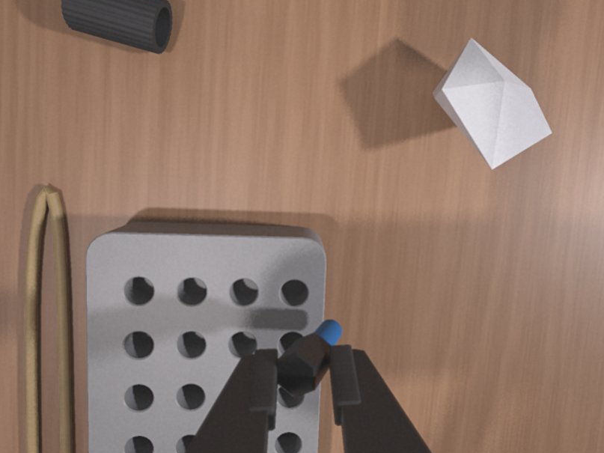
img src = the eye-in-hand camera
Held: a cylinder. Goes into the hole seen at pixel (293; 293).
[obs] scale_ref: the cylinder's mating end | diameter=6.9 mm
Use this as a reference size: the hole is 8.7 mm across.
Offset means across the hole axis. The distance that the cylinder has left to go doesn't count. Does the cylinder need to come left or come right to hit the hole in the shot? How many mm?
Left, 10.4 mm
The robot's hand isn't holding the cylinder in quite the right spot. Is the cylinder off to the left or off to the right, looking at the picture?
It's off to the right.
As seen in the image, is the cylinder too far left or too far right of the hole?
Too far right
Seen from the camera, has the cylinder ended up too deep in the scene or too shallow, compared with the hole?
Too deep
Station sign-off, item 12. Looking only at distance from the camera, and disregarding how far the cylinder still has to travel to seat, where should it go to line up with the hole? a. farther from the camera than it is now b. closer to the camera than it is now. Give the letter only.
b
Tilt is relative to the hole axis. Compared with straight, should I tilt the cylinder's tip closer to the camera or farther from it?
Closer to the camera.
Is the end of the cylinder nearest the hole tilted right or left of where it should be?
right
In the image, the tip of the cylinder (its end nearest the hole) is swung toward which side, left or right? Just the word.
right
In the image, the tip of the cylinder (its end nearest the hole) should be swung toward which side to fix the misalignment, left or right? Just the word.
left
